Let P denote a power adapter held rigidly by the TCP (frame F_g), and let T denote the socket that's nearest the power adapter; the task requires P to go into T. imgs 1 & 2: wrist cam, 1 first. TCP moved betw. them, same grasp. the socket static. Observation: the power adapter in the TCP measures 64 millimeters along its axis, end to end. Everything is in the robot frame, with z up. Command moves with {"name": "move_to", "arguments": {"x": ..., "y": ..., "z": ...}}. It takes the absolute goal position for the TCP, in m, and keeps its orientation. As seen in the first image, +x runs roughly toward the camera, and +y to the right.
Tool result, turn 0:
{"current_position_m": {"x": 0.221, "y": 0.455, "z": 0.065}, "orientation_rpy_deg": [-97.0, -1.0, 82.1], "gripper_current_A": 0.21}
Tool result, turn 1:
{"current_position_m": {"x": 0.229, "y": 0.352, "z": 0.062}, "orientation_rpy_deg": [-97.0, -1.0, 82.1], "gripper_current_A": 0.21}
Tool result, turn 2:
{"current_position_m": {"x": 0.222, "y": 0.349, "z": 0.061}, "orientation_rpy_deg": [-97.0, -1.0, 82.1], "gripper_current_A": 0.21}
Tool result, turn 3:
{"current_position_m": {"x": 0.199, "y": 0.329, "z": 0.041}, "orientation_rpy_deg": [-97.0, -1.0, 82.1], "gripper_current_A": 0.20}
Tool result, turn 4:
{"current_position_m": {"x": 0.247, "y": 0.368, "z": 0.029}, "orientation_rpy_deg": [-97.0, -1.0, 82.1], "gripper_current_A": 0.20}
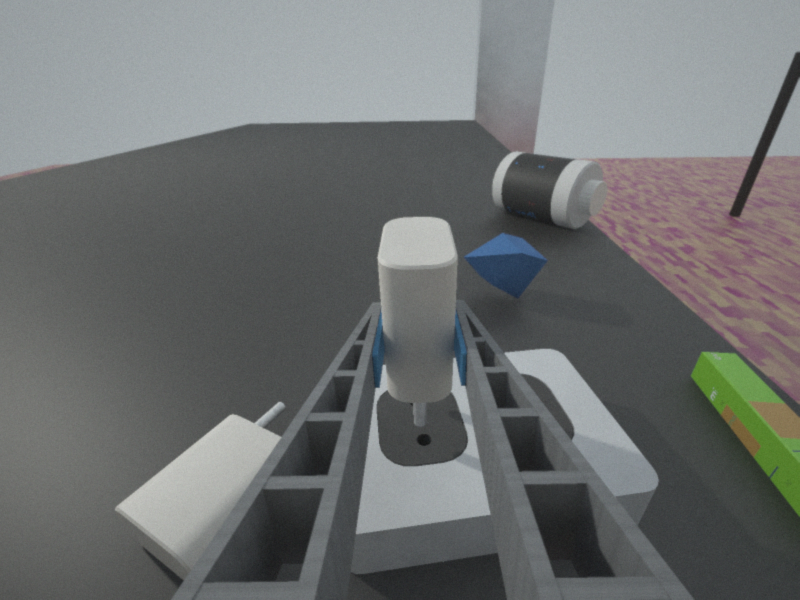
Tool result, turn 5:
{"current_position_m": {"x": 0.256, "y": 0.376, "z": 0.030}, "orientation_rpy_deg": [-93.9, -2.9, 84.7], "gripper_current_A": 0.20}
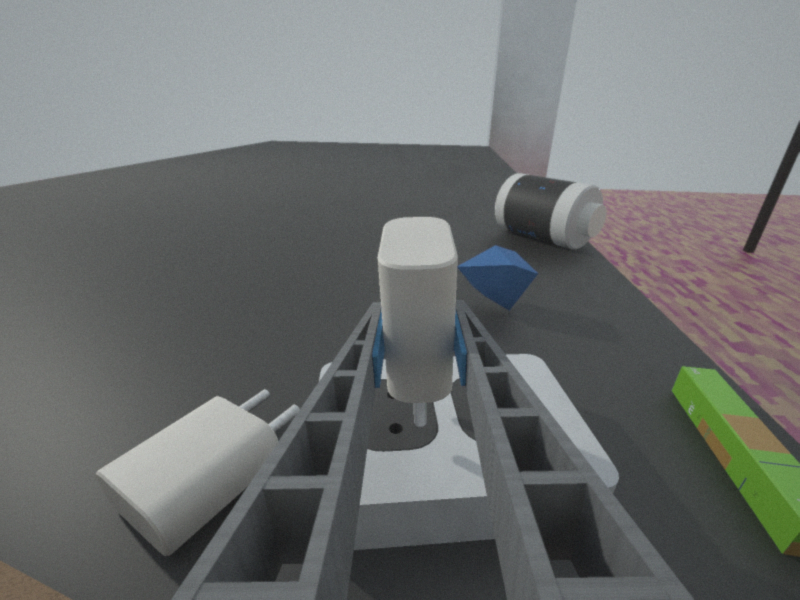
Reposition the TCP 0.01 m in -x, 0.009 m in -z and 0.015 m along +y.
{"name": "move_to", "arguments": {"x": 0.246, "y": 0.391, "z": 0.021}}
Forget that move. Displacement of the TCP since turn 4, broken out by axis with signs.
{"x": 0.009, "y": 0.008, "z": 0.001}
